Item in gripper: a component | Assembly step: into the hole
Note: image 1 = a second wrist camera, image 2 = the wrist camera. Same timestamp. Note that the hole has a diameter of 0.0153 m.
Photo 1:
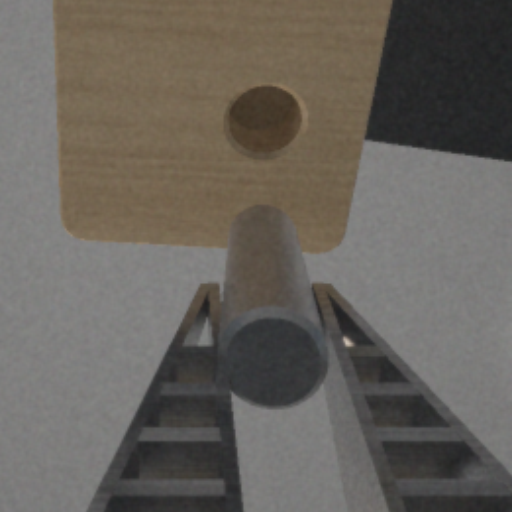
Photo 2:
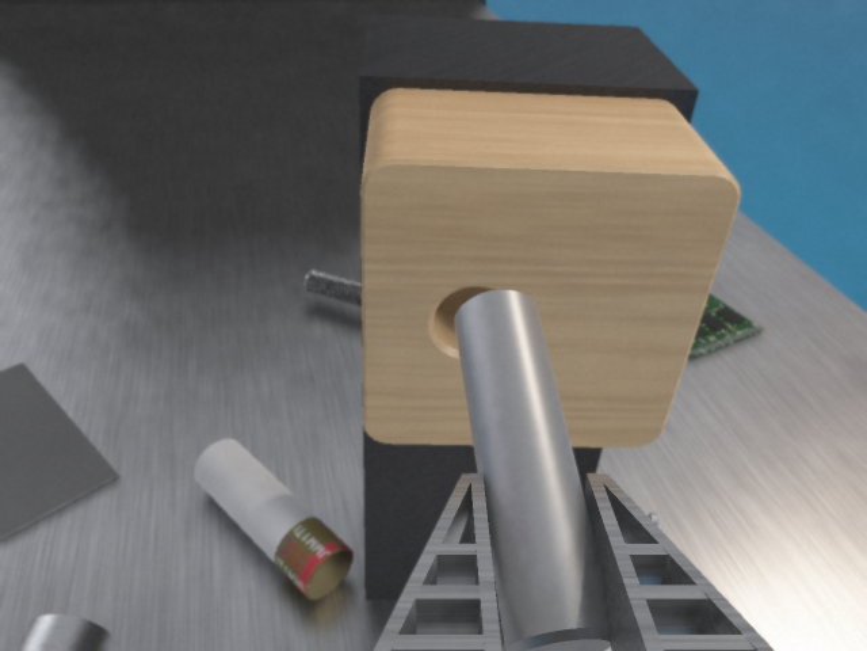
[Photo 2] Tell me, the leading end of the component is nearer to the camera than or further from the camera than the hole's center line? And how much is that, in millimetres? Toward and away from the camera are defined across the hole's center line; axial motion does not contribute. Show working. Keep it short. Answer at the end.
Photo 2: leading end at [494, 311], hole at [474, 324]
Photo 1: leading end at [262, 236], hole at [265, 122]
Let g be the gap along the axis, d the offset away from photo 2's camera, and s the offset to the right in photo 2
s ≈ 3.8 mm
In photo 2 it looks -1.5 mm out along the axis: 0.6 g + 0.8 d - 0.02 s = -1.5
In photo 1 it looks 21.1 mm out along the axis: 0.42 g - 0.9 d - 0.12 s = 21.1
Solving: g = 18.2 mm, d = -15.4 mm
=> Nearer, 15.4 mm
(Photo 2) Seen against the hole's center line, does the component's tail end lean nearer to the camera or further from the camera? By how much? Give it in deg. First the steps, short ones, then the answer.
Leading end at [494, 311]
30 mm back along its center line: [531, 492]
If it were straight, that would be at [517, 454]
The difference has a component of 48.2 px further from the camera
At about 5.33 px/mm, that's 48.2 / 5.33 = 9.0 mm
Its tail end leans asin(9.0 / 30) = 17° that way, so its leading end points nearer to the camera
=> Further, 17°
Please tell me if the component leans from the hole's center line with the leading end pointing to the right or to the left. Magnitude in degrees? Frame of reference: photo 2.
Left, 2°
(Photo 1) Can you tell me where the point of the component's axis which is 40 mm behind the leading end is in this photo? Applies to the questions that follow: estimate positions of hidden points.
[269, 327]
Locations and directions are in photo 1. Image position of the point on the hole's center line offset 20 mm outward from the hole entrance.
[276, 168]
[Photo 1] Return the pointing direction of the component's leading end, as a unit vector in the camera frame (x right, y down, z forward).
[0.11, -0.16, 0.98]
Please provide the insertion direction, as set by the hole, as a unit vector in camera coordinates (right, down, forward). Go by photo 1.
[0.03, -0.45, 0.89]
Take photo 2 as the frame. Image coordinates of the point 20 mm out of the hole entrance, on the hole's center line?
[482, 395]
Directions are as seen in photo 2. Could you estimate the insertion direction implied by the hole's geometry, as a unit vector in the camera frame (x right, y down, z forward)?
[-0.03, -0.59, 0.80]
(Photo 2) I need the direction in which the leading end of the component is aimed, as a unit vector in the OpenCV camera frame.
[-0.11, -0.80, 0.59]
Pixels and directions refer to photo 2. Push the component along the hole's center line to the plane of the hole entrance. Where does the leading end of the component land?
[485, 251]
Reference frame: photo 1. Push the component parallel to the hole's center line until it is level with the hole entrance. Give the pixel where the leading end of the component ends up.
[254, 188]
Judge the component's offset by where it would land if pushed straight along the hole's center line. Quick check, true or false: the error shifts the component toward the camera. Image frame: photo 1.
False
